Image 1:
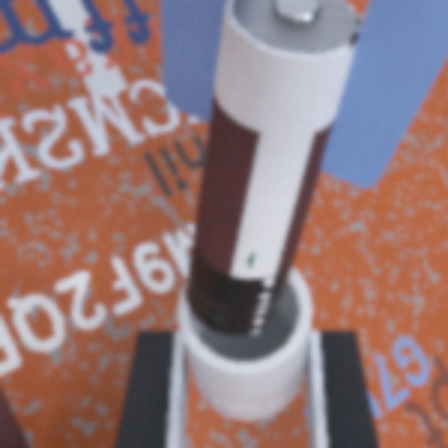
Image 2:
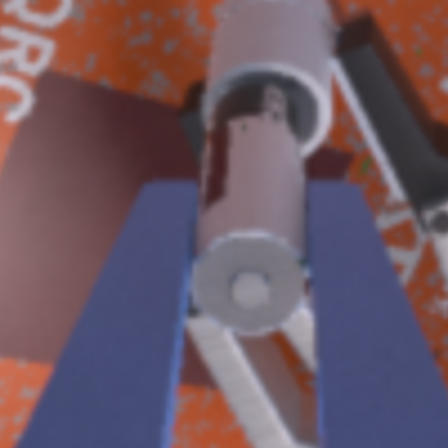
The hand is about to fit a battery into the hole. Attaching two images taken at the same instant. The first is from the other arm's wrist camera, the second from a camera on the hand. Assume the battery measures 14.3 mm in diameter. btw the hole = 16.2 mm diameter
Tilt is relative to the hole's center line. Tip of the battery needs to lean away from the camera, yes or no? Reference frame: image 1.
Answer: Yes
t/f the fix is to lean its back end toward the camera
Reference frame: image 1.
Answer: true
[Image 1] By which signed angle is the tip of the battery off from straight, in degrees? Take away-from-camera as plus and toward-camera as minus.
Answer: -12°
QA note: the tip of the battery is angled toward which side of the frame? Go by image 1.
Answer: Left
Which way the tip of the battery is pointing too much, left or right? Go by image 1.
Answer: It points too much to the left.
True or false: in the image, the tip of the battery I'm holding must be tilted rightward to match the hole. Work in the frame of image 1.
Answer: True
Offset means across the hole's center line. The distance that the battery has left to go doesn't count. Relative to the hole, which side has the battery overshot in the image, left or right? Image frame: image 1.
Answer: Left
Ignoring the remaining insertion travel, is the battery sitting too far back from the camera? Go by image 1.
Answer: Yes.
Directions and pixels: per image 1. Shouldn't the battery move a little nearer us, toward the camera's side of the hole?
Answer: Yes
